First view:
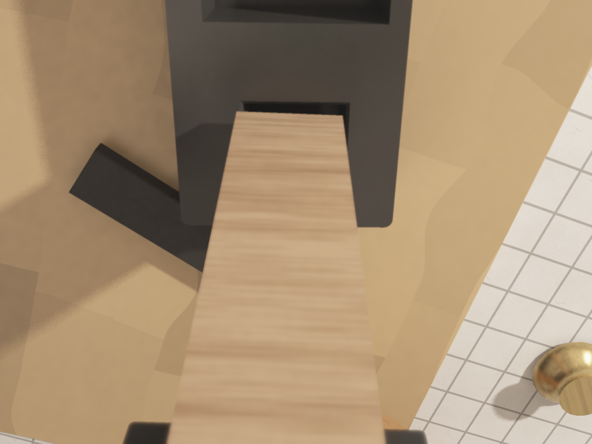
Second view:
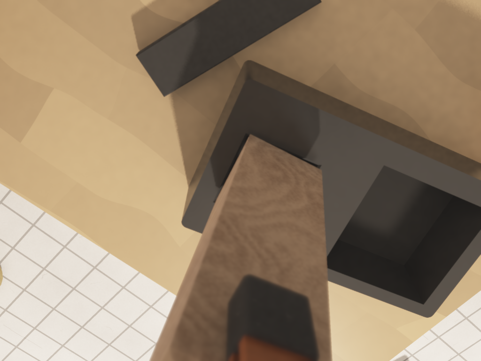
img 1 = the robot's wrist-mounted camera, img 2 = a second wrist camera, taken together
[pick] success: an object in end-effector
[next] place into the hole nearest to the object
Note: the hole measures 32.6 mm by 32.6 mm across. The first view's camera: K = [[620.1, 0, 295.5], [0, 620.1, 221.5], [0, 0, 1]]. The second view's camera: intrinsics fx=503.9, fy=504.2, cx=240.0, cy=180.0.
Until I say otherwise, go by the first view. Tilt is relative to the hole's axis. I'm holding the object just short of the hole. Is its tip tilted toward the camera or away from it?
Toward the camera.
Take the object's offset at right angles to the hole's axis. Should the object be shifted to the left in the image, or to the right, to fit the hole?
It should be shifted to the right.
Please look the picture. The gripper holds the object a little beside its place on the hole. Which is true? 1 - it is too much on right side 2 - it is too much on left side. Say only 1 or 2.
2
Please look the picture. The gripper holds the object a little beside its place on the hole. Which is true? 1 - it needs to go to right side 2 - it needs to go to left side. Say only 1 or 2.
1
